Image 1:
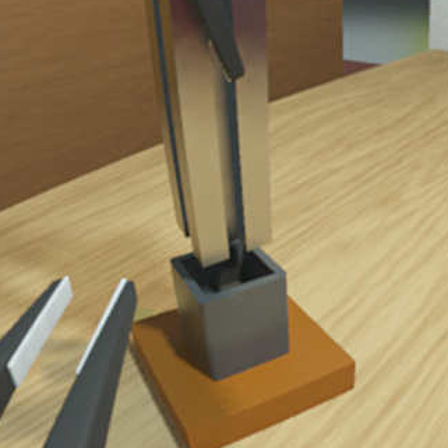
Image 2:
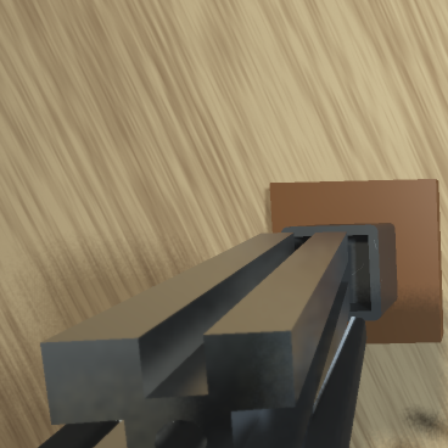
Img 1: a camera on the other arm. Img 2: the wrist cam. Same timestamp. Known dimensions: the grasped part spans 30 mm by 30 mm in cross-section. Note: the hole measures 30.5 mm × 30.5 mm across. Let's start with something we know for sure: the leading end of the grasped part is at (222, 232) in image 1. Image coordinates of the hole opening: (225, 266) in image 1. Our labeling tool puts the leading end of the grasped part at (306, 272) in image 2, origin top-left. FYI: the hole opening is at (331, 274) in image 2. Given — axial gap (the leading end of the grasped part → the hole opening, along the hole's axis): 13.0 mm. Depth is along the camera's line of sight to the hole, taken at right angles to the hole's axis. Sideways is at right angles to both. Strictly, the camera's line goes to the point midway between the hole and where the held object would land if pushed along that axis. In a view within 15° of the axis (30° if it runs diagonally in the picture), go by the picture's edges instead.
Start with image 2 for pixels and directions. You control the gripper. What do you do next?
Swing the grasped part's back end 8° toward the top of the picture and 9° to the far side, pivoting on its tip. Move the grasped part 3.9 mm toward the bottom of the picture and 4.2 mm to the near side. Then push it straight in.

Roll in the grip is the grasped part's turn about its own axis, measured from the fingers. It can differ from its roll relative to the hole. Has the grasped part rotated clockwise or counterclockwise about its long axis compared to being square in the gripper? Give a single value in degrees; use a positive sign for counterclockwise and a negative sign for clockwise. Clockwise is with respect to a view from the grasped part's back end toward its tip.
0

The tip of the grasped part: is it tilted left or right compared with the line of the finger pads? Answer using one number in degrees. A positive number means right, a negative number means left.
-11

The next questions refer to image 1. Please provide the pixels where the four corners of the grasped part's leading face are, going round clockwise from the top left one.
(176, 223), (240, 202), (272, 242), (202, 267)

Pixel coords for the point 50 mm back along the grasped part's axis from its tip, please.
(212, 125)

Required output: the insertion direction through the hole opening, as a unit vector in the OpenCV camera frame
[0.02, 0.88, 0.47]

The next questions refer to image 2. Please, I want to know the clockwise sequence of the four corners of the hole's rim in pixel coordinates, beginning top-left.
(291, 236), (368, 234), (371, 310), (295, 312)

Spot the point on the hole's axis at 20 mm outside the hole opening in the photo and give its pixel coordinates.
(315, 280)

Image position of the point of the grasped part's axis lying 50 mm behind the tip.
(281, 306)

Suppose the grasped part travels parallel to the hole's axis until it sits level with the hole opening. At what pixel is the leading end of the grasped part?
(318, 268)

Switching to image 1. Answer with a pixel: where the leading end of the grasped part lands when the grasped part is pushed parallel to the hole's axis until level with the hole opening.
(225, 259)
